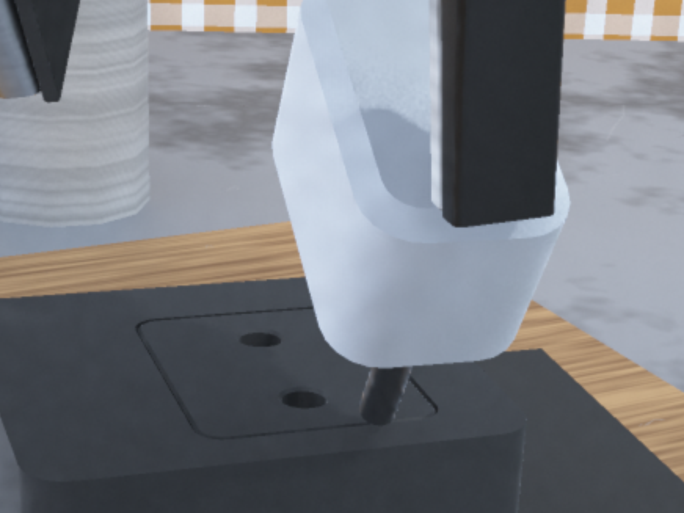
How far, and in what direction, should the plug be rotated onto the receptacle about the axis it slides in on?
2 degrees counterclockwise
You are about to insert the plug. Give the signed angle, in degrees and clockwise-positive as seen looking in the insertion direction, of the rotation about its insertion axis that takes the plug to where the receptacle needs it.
-2°
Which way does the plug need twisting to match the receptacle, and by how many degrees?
Counterclockwise, 2°
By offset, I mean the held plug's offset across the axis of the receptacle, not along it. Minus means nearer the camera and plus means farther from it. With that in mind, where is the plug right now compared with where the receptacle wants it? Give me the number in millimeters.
-9.3 mm
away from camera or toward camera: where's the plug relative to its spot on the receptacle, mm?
toward camera, 9.3 mm
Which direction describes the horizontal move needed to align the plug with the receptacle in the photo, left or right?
Left
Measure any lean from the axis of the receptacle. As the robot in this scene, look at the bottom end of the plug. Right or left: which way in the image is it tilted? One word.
left
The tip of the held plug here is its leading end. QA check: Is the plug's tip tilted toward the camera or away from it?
The tip is tilted 30° away from the camera.
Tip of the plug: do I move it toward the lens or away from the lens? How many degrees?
Toward the lens, 30°
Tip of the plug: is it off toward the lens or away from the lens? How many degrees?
Away from the lens, 30°
